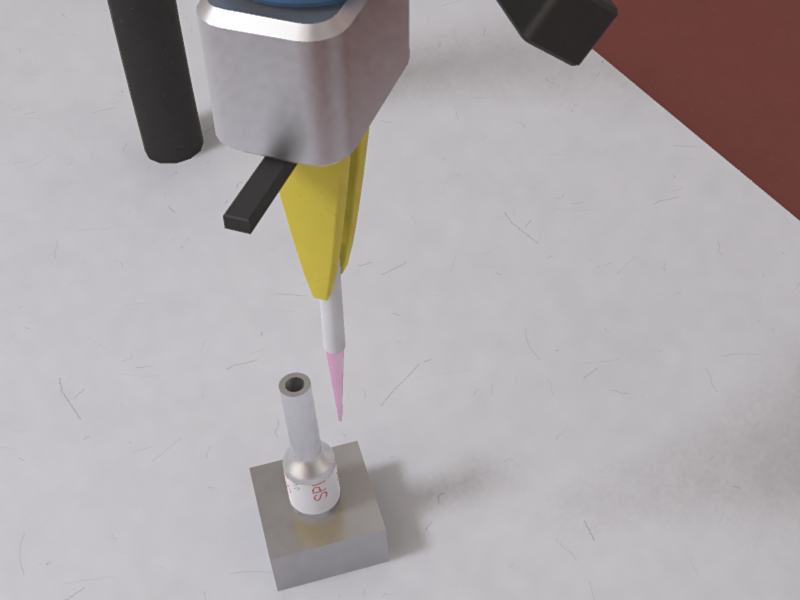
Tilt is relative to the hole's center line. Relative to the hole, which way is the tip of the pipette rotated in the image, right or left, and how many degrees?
Left, 2 degrees
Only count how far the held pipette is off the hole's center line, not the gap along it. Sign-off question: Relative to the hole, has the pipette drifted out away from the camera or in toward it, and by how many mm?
In toward the camera, 32 mm
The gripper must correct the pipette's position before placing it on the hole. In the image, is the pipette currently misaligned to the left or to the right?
To the right
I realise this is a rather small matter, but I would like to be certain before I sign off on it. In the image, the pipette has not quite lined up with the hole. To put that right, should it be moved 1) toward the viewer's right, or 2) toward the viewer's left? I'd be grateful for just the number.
2
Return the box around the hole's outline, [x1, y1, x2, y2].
[284, 377, 304, 392]
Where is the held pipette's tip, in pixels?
(340, 420)
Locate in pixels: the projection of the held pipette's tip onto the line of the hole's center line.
(293, 375)
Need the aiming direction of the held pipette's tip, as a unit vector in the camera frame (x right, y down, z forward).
[0.01, 0.71, 0.71]
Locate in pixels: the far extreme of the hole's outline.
(293, 377)
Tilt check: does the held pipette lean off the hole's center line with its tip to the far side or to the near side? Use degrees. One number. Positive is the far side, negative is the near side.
1
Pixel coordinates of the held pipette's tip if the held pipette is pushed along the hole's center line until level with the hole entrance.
(341, 428)
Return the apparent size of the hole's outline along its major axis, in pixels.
20 px
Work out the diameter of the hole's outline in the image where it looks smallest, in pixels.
15 px
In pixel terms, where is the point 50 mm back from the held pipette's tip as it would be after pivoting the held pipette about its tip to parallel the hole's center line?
(329, 343)
